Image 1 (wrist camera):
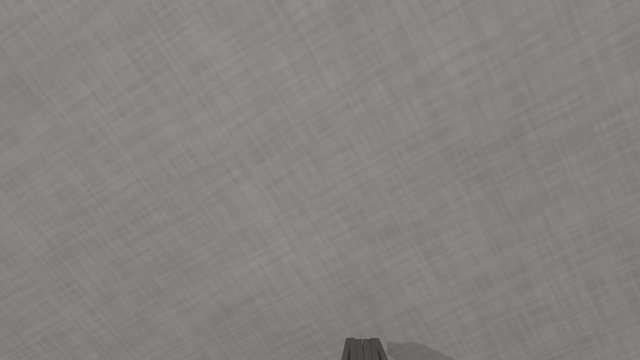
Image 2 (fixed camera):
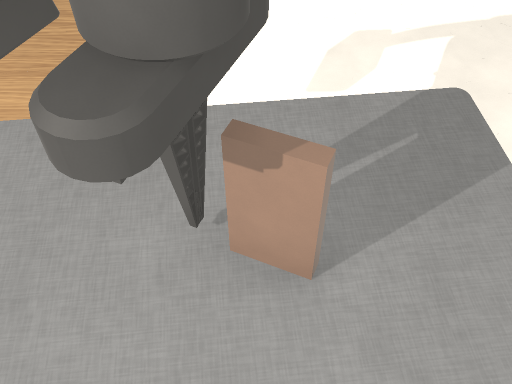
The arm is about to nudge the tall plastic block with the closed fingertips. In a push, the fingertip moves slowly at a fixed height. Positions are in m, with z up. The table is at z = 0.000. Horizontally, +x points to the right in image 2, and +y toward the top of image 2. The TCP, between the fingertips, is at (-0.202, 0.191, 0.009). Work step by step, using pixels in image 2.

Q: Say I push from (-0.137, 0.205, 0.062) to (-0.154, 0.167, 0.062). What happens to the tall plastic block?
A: Center of mass: (275, 206)
Path: (301, 146) to (273, 196)
The push is 0.062 m up, and the edge of the base is 0.007 m past the center of mass.
Tipping takes table friction over about 0.1, and most tables have more.
Answer: It starts to tip over.
